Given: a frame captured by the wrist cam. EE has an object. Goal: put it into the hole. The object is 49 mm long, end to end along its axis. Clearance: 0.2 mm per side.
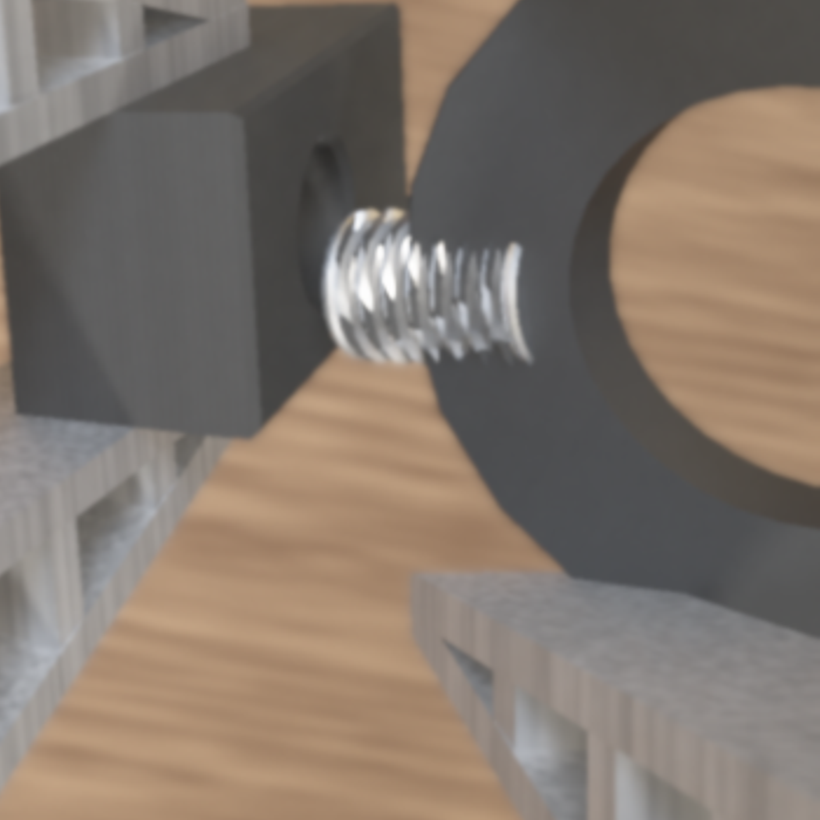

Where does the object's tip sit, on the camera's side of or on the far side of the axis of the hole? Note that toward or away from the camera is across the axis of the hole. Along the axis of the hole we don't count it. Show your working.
Leading end at [358, 285], hole at [327, 222]
Gap along the axis ≈ 1.6 mm
Pushed straight in, it lands at [333, 283]
Its miss has a component of 9.8 px away from the camera
Scale that way ≈ 4.86 px/mm
Offset = 9.8 / 4.86 = 2.0 mm
Final answer: far side
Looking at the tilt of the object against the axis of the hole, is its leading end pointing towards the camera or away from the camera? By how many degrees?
away, 12°
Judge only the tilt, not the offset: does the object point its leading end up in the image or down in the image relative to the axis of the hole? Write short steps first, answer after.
Leading end at [358, 285]
20 mm back along its center line: [685, 294]
If it were straight, that would be at [705, 307]
The difference has a component of 12.6 px up in the image
At about 17.37 px/mm, that's 12.6 / 17.37 = 0.7 mm
Its tail end leans asin(0.7 / 20) = 2° that way, so its leading end points down in the image
Final answer: down
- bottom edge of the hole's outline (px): [322, 303]
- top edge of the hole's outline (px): [331, 141]
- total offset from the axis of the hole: 4.4 mm
